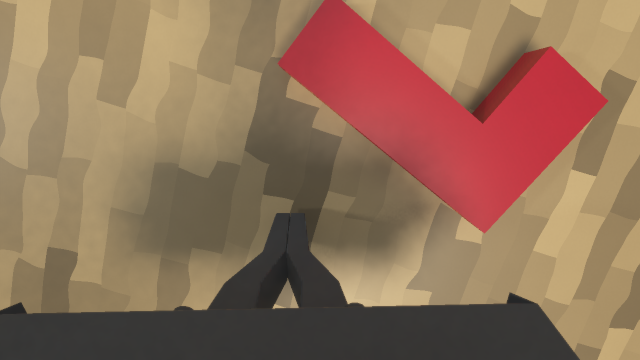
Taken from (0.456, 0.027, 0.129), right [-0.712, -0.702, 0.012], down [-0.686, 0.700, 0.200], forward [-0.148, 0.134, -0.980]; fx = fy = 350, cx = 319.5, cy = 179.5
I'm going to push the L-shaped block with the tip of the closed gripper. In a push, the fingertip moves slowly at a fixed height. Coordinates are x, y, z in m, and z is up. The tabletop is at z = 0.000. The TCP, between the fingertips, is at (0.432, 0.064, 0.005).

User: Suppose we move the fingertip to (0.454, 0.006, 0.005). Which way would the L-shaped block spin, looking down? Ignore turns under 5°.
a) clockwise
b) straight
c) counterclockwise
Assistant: a

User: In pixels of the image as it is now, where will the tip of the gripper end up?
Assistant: (364, 66)

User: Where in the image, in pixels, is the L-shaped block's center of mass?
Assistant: (439, 118)
